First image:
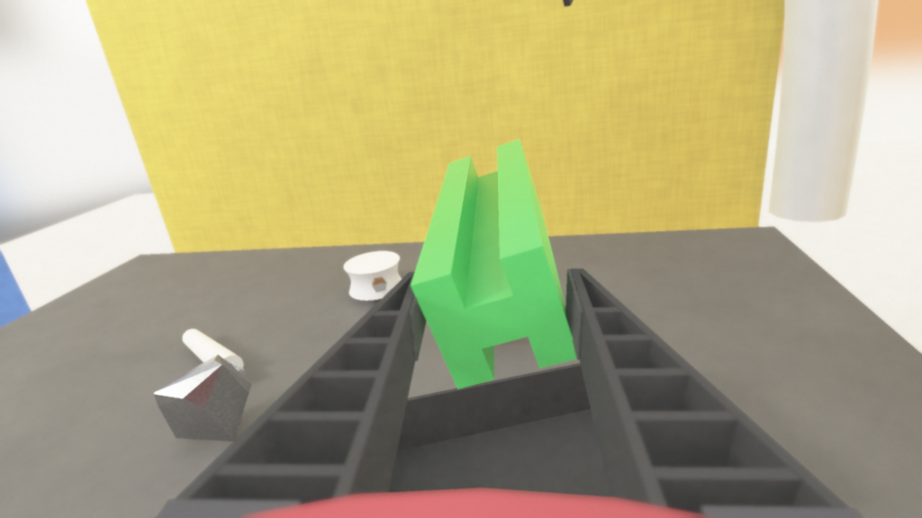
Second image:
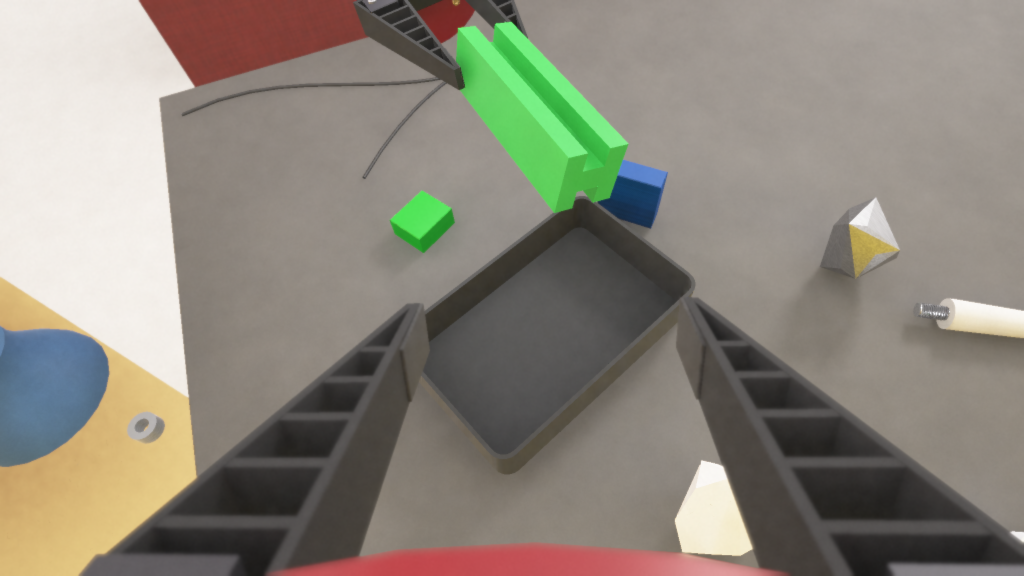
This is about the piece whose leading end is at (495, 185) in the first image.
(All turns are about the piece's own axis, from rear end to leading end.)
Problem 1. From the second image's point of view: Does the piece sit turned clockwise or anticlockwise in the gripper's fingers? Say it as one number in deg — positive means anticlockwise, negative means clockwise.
-17
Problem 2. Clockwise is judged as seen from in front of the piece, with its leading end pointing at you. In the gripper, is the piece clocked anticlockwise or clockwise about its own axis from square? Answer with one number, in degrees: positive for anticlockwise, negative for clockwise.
-17
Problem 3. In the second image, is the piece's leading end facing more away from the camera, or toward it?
toward
